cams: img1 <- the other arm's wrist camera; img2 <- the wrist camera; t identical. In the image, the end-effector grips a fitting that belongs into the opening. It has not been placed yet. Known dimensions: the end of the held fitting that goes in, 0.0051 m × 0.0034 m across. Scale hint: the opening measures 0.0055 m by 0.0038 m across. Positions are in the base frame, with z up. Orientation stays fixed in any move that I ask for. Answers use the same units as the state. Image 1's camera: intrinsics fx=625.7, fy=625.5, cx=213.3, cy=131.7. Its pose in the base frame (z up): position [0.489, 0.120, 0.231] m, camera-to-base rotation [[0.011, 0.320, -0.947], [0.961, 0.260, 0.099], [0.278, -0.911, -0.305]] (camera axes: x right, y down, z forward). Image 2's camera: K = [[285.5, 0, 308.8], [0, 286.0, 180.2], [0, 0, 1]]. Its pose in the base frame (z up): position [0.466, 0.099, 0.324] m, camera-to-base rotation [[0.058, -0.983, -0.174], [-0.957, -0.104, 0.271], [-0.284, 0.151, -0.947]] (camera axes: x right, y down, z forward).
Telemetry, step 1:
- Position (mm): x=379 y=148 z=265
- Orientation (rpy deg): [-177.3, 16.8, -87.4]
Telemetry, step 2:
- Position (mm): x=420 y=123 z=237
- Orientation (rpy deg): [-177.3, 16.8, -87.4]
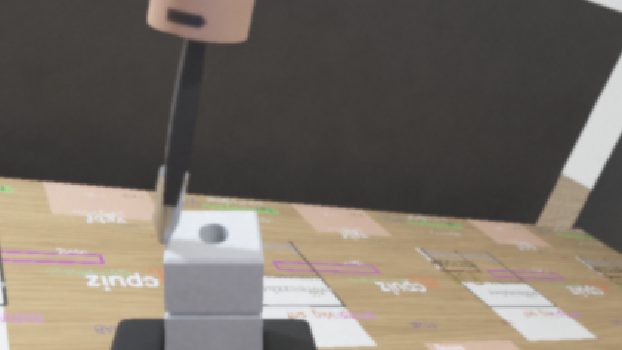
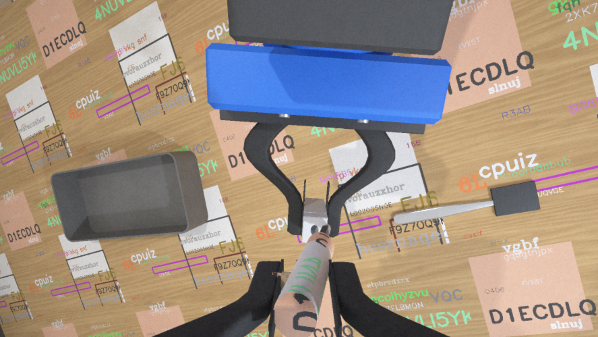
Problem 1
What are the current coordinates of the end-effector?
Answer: x=420 y=123 z=237
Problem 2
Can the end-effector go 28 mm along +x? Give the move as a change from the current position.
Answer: x=28 y=0 z=0
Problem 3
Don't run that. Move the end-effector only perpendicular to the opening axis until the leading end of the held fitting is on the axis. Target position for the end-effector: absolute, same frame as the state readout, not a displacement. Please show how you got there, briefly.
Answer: Now at x=420 y=123 z=237
Move by x=-2 y=6 z=2
x: 420 - 2 = 418
y: 123 + 6 = 129
z: 237 + 2 = 239
Final answer: x=418 y=129 z=239
